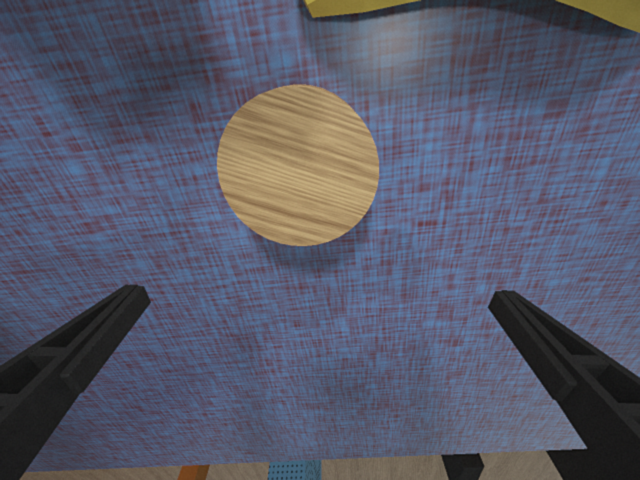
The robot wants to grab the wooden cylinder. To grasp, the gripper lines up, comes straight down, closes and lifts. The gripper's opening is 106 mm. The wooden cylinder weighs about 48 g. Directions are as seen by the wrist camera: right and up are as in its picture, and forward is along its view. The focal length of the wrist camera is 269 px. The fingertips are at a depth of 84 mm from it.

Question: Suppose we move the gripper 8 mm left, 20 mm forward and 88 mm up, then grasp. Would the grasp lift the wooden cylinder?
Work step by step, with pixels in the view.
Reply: Open fingertips: (159, 54) and (436, 58)
Their height above the table: 6 mm
Way in: clear.
Between the pads: nothing. They close 6 mm to the side of it.
Answer: No.

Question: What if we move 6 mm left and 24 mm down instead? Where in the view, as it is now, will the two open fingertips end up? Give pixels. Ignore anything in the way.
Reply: (127, 370) and (469, 375)

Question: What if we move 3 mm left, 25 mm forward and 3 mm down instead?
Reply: (179, 288) and (443, 292)

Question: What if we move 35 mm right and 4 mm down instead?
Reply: (262, 305) and (604, 310)

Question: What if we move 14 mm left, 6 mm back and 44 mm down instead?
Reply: (88, 451) and (456, 457)

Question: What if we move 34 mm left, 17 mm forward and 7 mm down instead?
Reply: (87, 301) and (369, 306)

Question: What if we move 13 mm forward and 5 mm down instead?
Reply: (171, 299) and (467, 303)

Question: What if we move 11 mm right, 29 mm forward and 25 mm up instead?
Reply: (218, 218) and (471, 222)
